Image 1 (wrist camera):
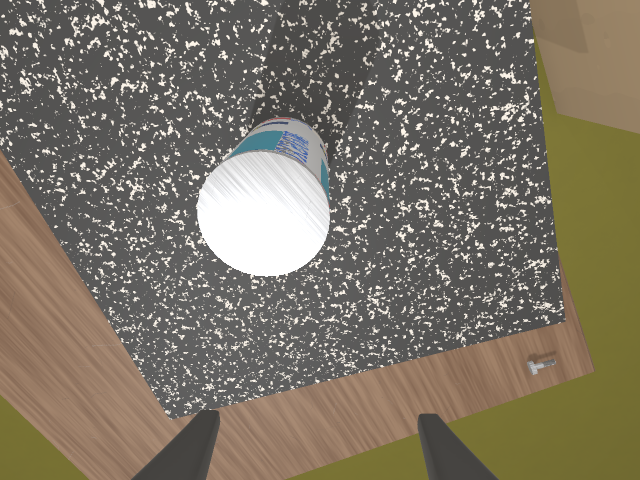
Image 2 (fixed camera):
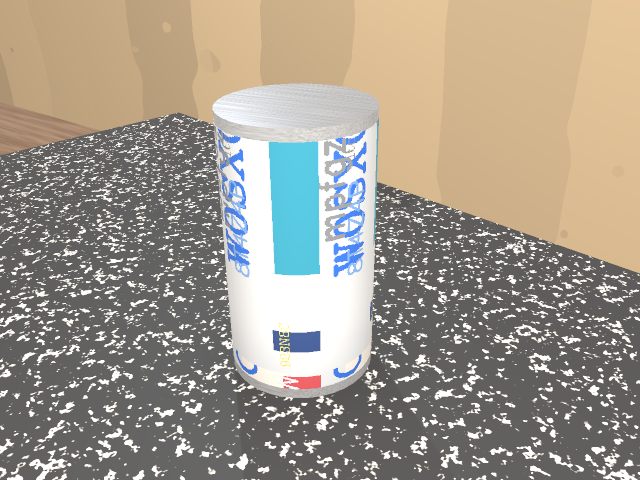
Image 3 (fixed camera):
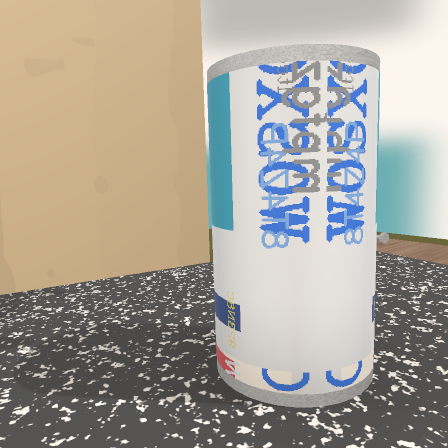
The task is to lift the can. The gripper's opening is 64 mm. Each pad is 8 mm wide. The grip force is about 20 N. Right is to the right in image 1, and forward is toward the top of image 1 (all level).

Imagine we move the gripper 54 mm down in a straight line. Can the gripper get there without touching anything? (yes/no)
yes
